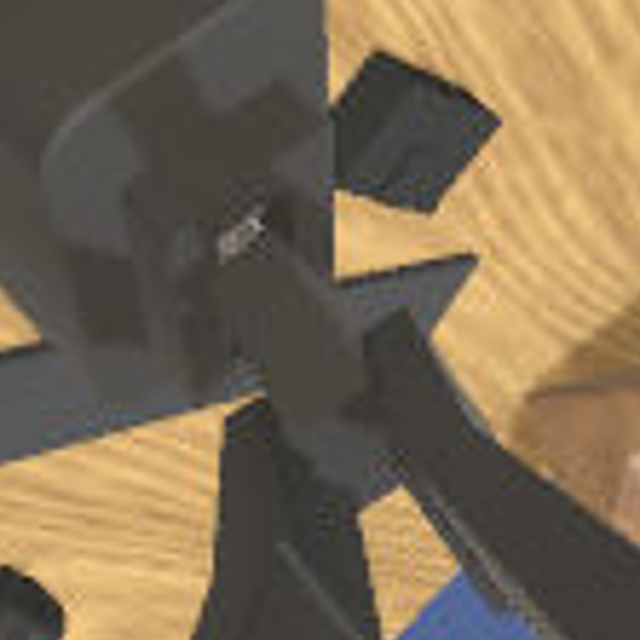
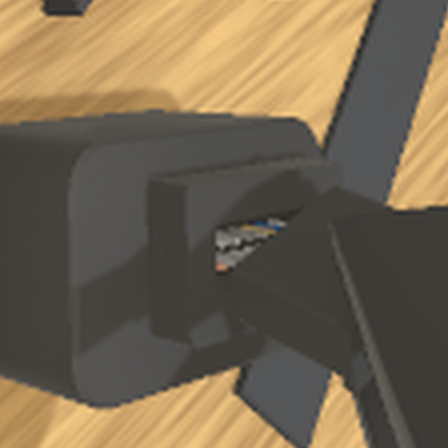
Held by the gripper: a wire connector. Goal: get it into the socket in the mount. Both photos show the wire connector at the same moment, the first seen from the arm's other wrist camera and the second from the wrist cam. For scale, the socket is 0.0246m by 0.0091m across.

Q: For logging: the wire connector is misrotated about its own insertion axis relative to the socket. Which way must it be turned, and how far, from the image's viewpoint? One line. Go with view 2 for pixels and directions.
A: clockwise 22 degrees

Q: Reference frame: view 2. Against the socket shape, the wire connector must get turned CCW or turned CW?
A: CW

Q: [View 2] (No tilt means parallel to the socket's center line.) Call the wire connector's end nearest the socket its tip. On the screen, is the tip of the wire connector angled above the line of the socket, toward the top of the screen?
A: Yes

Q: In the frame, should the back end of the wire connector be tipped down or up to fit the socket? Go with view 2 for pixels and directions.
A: up

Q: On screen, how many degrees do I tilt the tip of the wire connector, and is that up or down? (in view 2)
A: 13°, down
